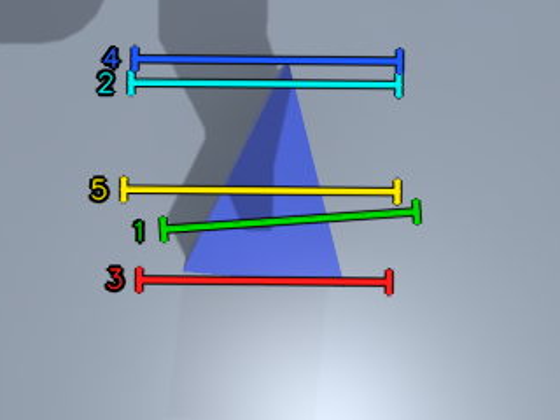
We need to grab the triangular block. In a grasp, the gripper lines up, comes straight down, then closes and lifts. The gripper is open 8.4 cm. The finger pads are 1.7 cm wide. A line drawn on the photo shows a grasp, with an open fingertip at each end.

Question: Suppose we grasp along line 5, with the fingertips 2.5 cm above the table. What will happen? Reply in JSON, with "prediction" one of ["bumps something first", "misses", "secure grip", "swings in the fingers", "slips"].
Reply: {"prediction": "secure grip"}
